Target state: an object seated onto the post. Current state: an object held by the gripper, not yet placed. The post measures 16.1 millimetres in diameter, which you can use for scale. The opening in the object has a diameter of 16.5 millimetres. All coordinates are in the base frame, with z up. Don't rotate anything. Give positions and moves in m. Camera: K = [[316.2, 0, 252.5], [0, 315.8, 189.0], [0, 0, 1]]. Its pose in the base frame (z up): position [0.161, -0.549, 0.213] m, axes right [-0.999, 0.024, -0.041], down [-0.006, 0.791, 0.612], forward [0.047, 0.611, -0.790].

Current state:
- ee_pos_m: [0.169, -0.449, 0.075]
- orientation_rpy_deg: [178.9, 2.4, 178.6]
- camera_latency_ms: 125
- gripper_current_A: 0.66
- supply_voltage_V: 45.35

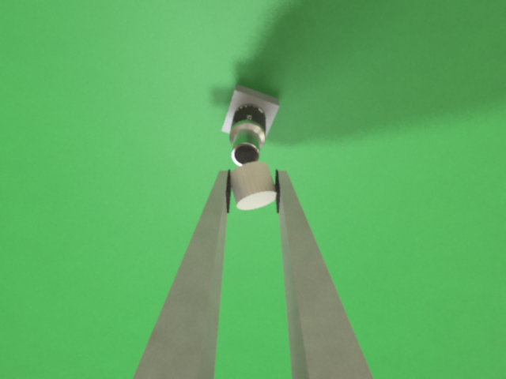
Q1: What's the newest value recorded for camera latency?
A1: 125 ms

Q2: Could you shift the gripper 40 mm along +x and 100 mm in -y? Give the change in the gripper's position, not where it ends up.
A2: [0.040, -0.100, 0.000]
